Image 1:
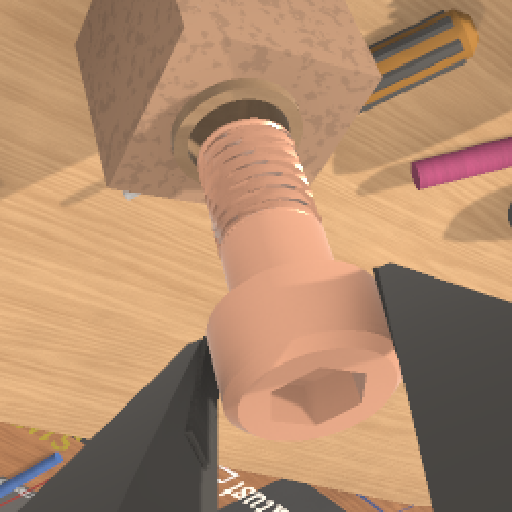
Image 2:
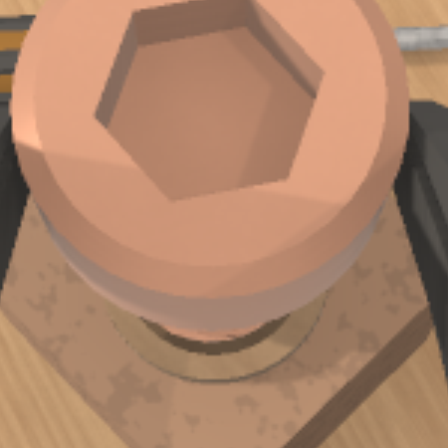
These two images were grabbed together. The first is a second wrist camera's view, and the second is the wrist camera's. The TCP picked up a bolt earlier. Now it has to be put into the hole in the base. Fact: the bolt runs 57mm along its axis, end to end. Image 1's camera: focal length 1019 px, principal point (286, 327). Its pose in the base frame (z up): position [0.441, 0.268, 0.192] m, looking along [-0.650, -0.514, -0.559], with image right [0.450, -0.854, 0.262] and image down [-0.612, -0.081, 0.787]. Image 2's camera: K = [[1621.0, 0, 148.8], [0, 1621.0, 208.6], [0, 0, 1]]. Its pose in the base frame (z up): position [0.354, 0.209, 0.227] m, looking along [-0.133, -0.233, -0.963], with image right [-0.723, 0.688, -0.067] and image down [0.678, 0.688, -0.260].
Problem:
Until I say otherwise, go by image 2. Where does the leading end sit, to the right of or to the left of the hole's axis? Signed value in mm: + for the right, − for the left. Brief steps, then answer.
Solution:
Leading end at (211, 256), hole at (213, 265)
Gap along the axis ≈ 4.1 mm
Pushed straight in, it lands at (212, 265)
Its miss has a component of 1.6 px to the left
Scale that way ≈ 8.85 px/mm
Offset = 1.6 / 8.85 = 0.2 mm
=> -0.2
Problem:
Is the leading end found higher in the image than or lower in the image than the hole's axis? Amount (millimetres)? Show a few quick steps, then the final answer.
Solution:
Leading end at (211, 256), hole at (213, 265)
Gap along the axis ≈ 4.1 mm
Pushed straight in, it lands at (212, 265)
Its miss has a component of 0.2 px toward the bottom of the picture
Scale that way ≈ 8.62 px/mm
Offset = 0.2 / 8.62 = 0.0 mm
=> 0.0 mm
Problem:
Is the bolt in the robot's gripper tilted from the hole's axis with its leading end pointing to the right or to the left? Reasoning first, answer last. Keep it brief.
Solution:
Leading end at (211, 256)
50 mm back along its center line: (209, 122)
If it were straight, that would be at (192, 113)
The difference has a component of 16.9 px to the right
At about 12.37 px/mm, that's 16.9 / 12.37 = 1.4 mm
Its tail end leans asin(1.4 / 50) = 2° that way, so its leading end points to the left
=> left
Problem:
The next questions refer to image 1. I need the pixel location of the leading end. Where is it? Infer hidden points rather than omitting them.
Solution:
(244, 153)
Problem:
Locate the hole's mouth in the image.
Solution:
(239, 140)
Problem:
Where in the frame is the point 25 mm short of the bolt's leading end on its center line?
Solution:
(273, 249)
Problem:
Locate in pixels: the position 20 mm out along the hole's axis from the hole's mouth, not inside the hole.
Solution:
(264, 213)
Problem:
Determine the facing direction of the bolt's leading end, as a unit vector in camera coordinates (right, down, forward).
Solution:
[-0.23, -0.79, 0.57]
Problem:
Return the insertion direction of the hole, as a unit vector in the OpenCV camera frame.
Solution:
[-0.26, -0.79, 0.56]
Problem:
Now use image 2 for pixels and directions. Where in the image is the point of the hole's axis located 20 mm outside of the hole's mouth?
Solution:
(208, 220)
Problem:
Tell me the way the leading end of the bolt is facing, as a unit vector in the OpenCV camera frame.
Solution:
[0.04, 0.25, 0.97]
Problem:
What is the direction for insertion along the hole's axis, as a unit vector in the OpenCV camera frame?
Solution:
[0.07, 0.26, 0.96]
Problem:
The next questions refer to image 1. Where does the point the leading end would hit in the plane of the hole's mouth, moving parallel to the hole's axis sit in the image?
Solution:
(240, 139)
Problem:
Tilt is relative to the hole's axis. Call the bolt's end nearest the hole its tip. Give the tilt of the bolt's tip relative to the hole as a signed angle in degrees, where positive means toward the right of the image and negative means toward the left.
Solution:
+2°
